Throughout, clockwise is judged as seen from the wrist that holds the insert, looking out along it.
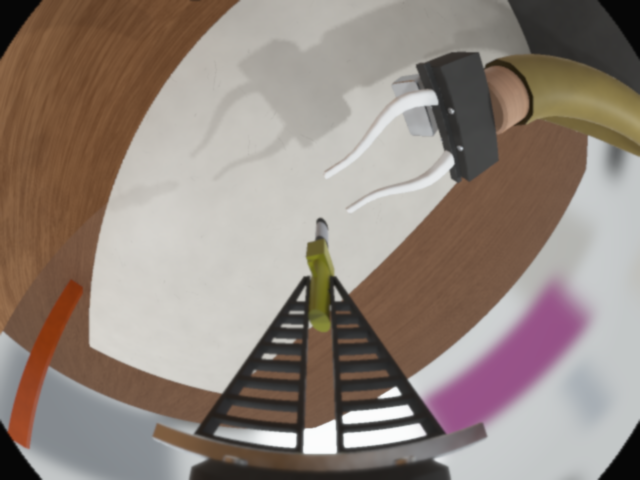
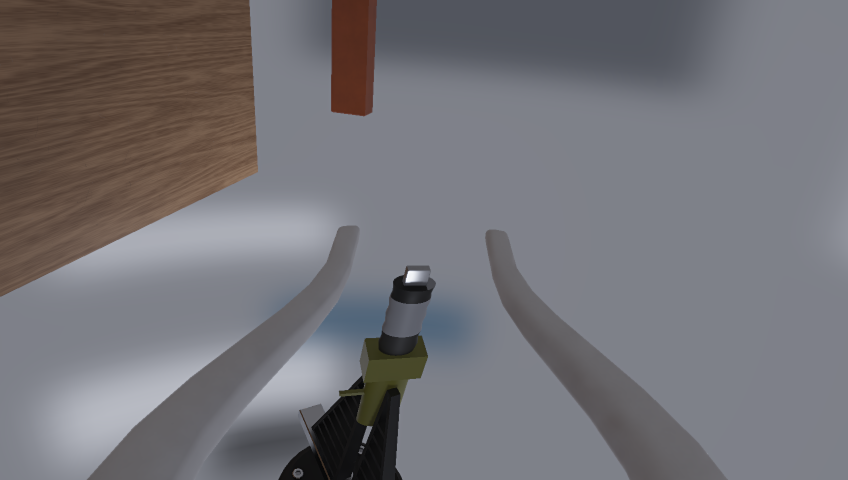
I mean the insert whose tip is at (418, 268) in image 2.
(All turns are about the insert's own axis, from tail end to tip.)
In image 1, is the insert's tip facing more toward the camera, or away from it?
Away

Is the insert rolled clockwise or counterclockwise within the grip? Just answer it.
Counterclockwise
